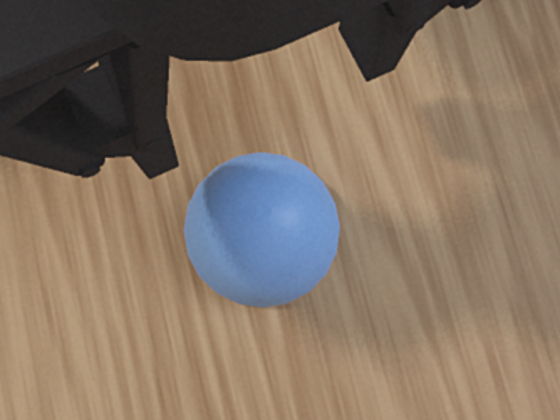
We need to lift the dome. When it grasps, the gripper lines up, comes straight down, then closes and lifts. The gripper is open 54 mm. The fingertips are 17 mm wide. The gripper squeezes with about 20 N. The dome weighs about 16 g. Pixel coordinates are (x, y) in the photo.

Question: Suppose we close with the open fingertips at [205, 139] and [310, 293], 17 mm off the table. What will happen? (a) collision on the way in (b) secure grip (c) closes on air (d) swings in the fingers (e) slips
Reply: e
